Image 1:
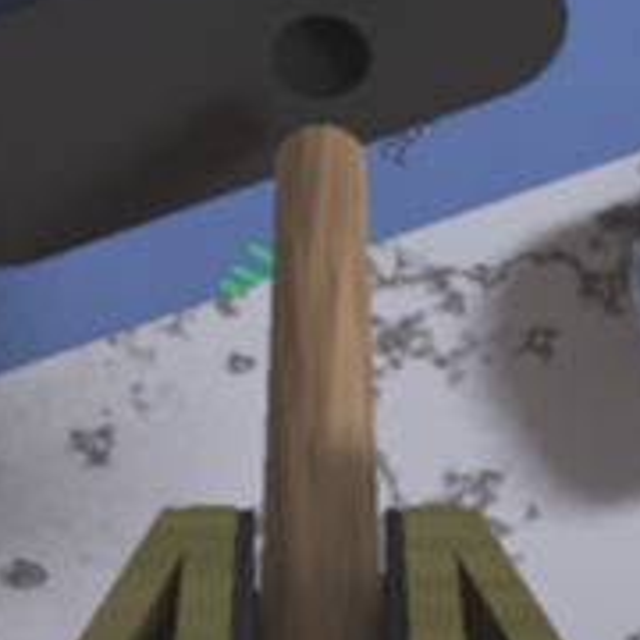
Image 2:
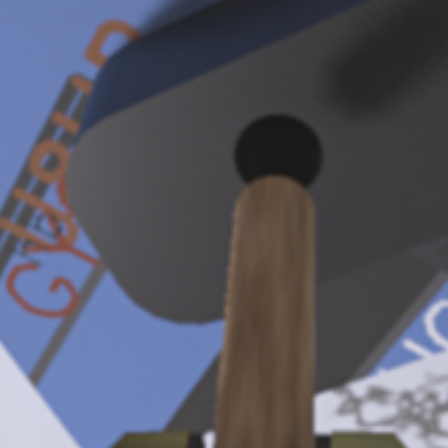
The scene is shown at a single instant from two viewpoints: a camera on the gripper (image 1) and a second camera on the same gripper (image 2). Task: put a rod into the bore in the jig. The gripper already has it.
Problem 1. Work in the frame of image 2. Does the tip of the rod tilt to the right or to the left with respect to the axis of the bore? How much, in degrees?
0.0°
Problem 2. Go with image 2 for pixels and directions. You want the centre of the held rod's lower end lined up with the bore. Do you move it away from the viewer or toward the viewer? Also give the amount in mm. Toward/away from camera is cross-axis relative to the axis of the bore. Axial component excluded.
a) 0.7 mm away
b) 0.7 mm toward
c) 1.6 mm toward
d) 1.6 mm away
a
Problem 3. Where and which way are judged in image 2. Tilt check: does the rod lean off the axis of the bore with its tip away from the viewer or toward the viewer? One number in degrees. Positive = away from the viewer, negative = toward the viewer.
0.0
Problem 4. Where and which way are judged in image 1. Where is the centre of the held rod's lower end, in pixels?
(320, 162)
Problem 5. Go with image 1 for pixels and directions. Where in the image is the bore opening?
(320, 57)
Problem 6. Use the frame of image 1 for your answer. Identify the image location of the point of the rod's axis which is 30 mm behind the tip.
(320, 513)
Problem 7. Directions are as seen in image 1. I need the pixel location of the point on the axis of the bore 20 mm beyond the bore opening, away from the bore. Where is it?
(320, 230)
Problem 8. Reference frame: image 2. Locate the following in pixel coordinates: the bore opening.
(278, 157)
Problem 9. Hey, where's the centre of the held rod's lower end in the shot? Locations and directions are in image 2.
(275, 213)
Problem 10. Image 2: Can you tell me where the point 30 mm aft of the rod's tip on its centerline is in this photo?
(264, 429)
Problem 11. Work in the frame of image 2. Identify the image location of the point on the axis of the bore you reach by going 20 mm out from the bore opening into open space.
(272, 268)
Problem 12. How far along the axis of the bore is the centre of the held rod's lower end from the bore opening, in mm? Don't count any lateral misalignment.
12.0 mm
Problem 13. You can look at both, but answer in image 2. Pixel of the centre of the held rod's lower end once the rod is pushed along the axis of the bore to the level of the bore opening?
(278, 150)
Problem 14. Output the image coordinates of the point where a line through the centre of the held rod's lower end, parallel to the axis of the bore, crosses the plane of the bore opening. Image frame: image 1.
(320, 64)
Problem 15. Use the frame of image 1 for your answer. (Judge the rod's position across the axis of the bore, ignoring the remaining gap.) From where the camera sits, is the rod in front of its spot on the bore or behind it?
behind
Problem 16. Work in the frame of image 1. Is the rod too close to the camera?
No.
